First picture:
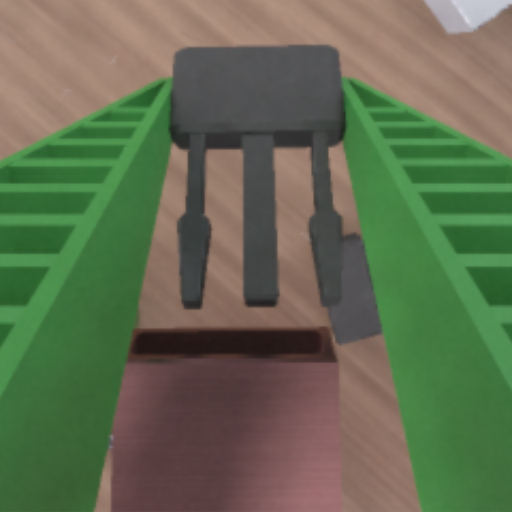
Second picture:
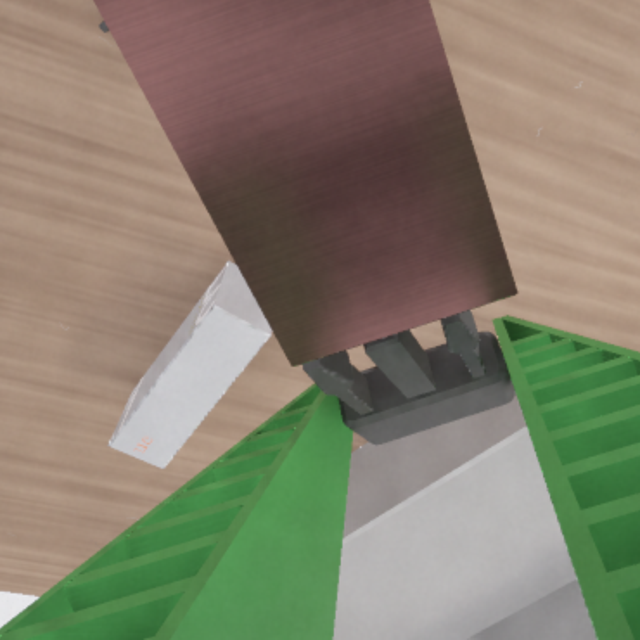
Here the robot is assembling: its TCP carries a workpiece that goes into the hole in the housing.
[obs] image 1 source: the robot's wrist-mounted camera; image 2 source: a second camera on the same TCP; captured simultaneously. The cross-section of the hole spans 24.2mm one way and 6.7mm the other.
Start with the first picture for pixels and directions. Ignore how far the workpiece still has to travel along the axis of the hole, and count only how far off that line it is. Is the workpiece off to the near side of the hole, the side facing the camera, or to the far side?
far

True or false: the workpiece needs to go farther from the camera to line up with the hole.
False

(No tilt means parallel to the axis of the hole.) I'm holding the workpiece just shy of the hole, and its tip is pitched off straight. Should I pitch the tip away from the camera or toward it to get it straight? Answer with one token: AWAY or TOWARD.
AWAY

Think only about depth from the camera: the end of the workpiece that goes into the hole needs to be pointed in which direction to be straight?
Away from the camera

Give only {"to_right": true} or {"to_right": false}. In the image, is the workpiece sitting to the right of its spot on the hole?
{"to_right": true}

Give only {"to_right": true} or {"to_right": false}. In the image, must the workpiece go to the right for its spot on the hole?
{"to_right": false}
